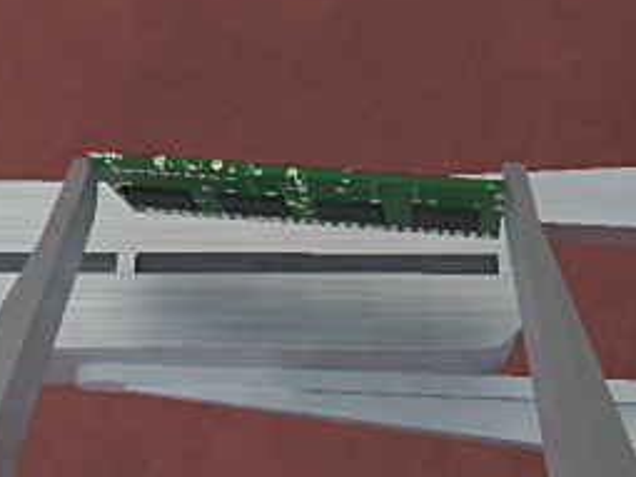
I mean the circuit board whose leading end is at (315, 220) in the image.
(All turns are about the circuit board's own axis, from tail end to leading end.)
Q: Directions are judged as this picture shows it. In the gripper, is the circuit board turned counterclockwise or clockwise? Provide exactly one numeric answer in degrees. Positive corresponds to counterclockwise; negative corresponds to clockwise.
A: -4

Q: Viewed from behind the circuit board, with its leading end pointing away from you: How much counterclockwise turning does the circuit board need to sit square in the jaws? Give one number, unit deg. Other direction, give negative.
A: 4

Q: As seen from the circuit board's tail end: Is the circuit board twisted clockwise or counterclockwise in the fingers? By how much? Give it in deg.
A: 4° clockwise
